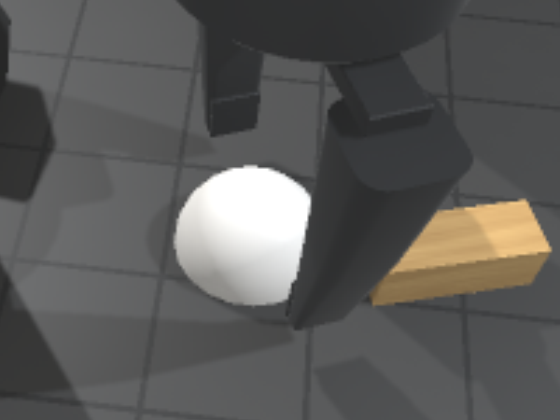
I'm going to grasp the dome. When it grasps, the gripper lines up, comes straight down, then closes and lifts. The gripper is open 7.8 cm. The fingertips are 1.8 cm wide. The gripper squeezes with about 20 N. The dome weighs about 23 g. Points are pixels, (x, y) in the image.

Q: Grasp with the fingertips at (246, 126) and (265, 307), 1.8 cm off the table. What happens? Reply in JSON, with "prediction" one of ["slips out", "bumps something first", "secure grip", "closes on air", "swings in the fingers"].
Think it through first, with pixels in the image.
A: Way in: clear.
The fingers overlap it by 0.9 cm from their tips.
They meet a corner or a slope.
That's too steep for friction to hold.
Answer: {"prediction": "slips out"}
